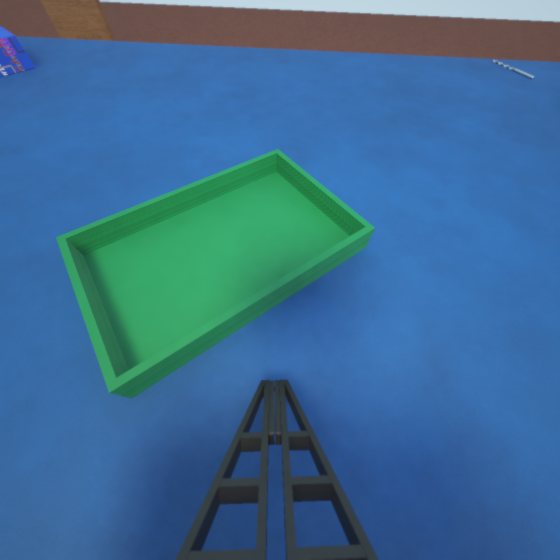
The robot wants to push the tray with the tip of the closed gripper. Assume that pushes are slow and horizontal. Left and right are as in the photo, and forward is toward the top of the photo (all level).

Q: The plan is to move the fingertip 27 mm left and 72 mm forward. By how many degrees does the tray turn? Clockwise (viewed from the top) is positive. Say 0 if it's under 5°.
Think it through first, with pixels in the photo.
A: The push goes from (274, 384) to (230, 255).
In the photo, it goes mostly up.
The center of mass is at (224, 247).
The push's line passes through the center of mass.
Pushing up, through the center of mass, slides it with almost no turn.
Answer: 0
